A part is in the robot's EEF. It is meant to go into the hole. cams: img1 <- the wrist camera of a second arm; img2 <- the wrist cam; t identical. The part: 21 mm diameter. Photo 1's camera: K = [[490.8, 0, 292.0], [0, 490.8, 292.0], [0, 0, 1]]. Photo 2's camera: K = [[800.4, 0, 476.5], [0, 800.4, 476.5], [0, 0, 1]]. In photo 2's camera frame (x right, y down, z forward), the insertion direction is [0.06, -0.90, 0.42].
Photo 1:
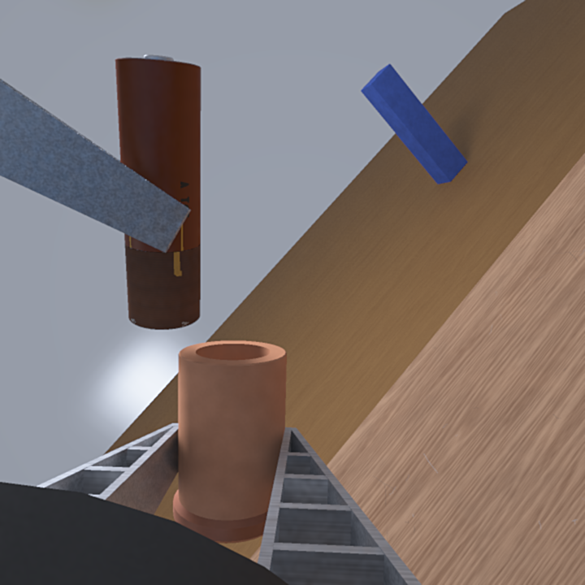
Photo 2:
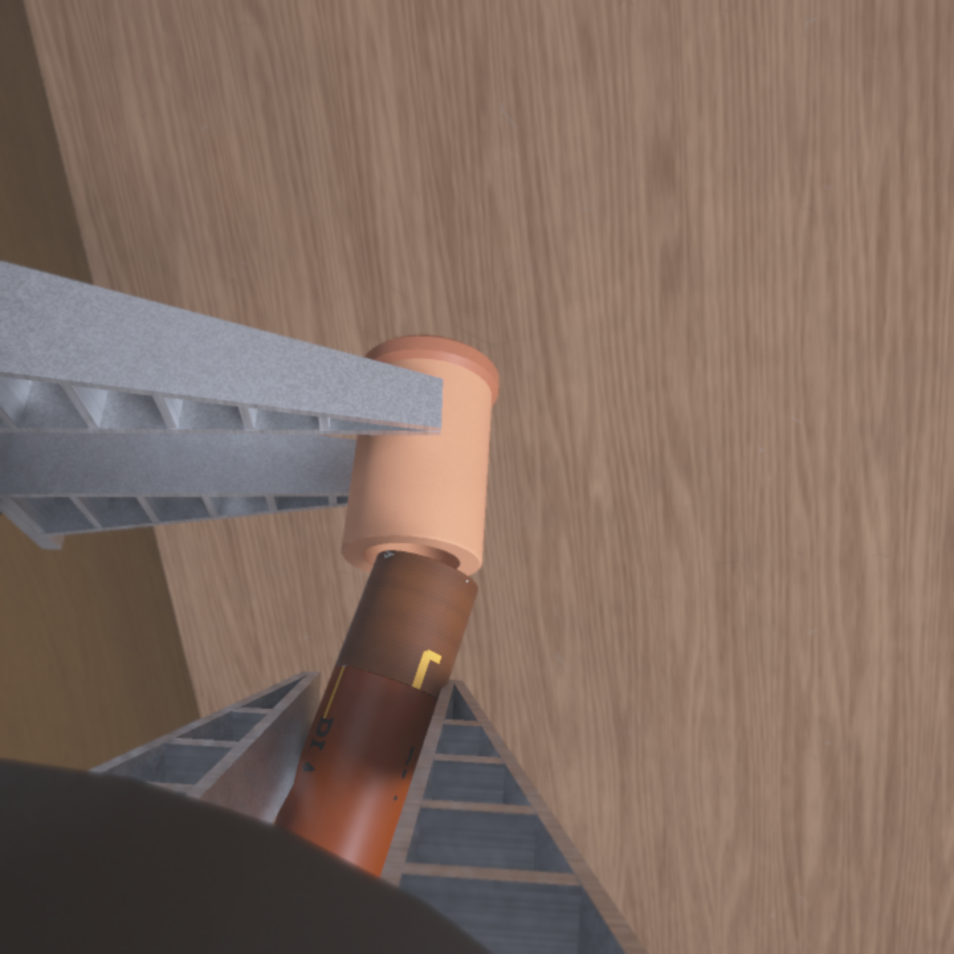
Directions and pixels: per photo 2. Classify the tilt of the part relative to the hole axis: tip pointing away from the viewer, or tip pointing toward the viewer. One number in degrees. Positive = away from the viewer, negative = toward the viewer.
-3

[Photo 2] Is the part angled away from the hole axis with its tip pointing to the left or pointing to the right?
Right

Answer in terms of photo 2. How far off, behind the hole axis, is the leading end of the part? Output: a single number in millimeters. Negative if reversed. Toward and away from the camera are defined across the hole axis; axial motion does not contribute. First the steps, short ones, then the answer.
Photo 2: tip at (428,571), hole at (411,560)
Photo 1: tip at (165,316), hole at (233,351)
Let g be the gap along the axis, d the offset away from photo 2's camera, and s the offset to the right in photo 2
s ≈ 3.7 mm
In photo 2 it looks 1.9 mm out along the axis: 0.95 g + 0.32 d = 1.9
In photo 1 it looks -20.6 mm across the axis (right is positive): 0.99 d + 0.14 s = -20.6
Solving: g = 9.2 mm, d = -21.3 mm
Final answer: -21.3

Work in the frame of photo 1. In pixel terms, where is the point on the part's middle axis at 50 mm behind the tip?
(160,144)

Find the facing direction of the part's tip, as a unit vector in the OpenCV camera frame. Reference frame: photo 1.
[-0.07, 0.94, 0.34]

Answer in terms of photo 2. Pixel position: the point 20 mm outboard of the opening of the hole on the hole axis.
(402,648)

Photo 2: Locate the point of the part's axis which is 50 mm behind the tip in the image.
(333,837)

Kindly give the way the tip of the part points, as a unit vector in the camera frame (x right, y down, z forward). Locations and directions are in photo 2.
[0.30, -0.87, 0.38]

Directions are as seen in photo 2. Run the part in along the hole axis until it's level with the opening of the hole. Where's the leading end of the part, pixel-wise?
(432,527)

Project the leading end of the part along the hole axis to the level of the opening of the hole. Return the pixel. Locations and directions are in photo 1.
(165,346)
